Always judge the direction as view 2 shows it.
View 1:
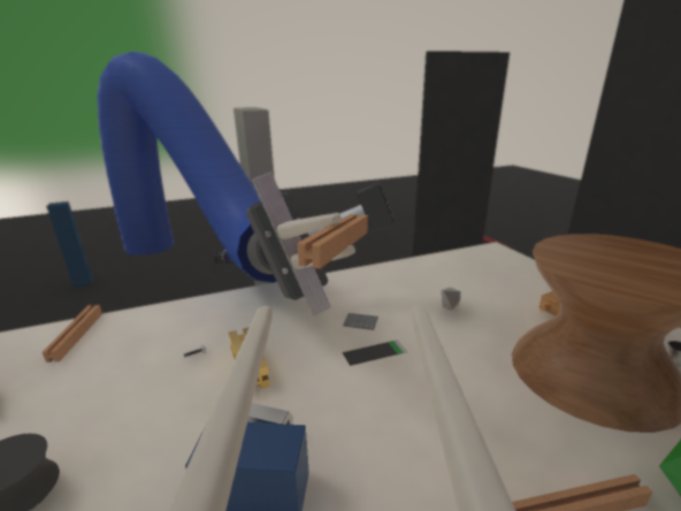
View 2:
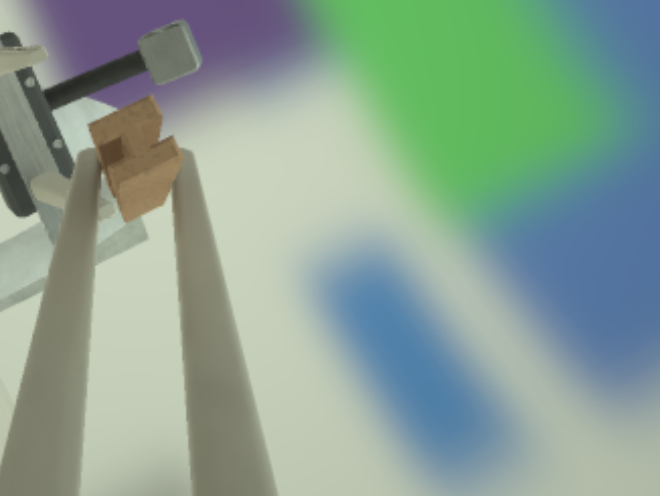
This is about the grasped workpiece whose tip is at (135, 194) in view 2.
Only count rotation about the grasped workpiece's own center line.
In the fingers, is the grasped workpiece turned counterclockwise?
Yes
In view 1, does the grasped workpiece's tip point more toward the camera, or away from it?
Toward
